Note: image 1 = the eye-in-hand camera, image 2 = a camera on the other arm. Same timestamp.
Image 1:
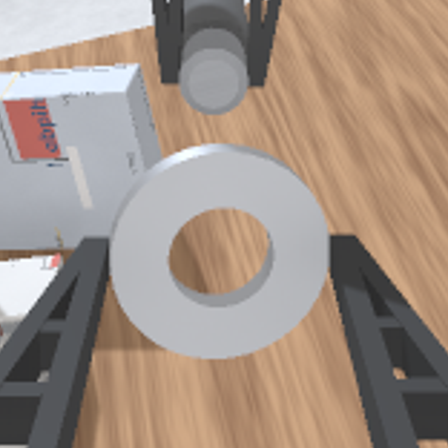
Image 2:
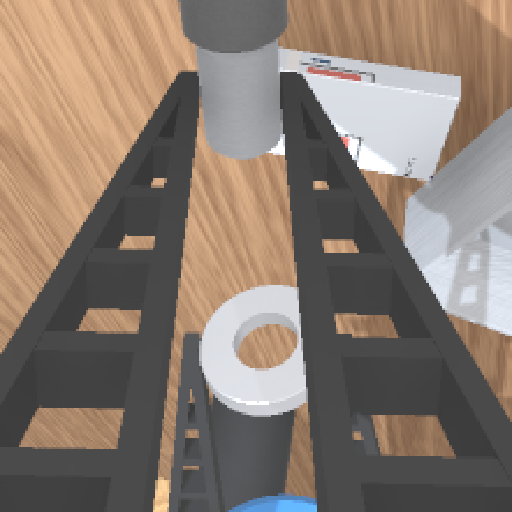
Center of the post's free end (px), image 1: [213, 84]
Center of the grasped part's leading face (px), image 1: [216, 246]
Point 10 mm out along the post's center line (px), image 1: [213, 96]
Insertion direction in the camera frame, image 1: [0.01, -0.26, 0.96]
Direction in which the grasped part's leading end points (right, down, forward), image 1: [-0.14, -0.26, 0.96]
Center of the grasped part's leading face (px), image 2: [265, 340]
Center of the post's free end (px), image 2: [244, 140]
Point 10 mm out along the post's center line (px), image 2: [247, 179]
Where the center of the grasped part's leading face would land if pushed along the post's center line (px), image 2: [248, 112]
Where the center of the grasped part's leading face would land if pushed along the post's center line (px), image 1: [215, 121]
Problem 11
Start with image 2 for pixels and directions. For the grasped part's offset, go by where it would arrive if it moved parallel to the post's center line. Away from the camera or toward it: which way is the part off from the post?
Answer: away
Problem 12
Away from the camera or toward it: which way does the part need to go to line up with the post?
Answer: toward
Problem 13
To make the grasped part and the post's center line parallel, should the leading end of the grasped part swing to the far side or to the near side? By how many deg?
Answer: Near side, 1°
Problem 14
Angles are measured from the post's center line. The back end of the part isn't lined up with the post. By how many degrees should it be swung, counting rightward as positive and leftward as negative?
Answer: -9°
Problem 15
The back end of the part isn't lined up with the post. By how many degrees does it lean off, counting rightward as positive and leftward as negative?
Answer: +9°
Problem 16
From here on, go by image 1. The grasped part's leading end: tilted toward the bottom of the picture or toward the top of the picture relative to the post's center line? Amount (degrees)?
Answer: 0°
